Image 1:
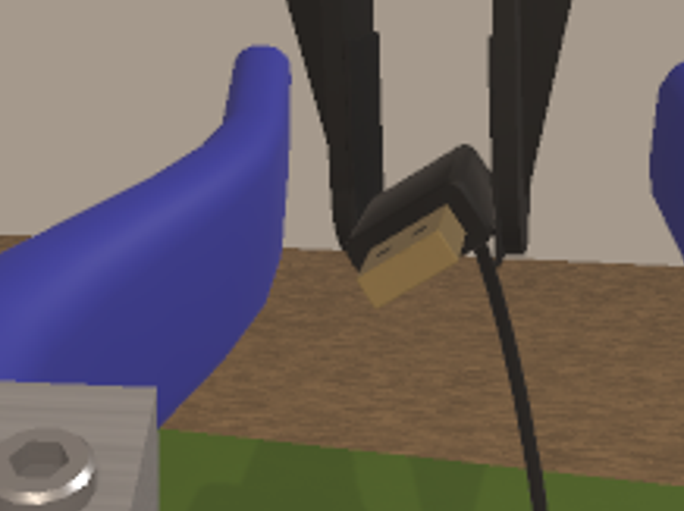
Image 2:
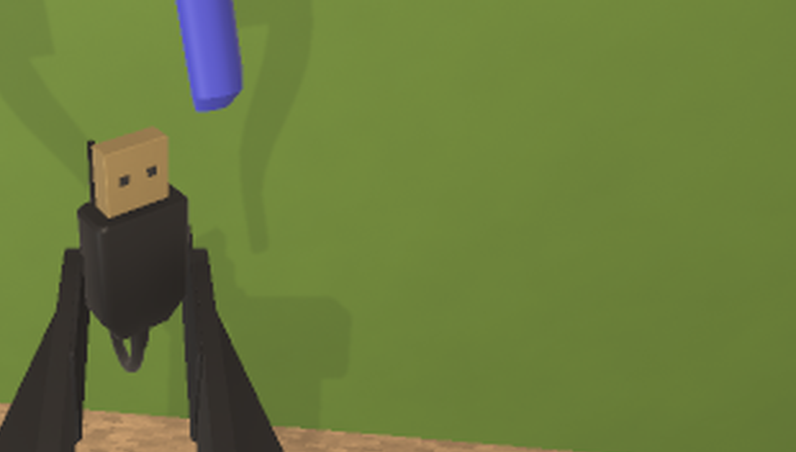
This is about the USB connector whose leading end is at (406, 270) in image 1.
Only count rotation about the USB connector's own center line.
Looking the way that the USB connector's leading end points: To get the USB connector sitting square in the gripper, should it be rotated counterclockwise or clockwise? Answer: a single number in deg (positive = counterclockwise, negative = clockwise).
31

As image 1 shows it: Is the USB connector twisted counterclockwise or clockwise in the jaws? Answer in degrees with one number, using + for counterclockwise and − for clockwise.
31

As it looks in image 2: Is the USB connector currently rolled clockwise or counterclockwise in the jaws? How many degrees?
counterclockwise, 31°

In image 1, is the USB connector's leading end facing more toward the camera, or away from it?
toward
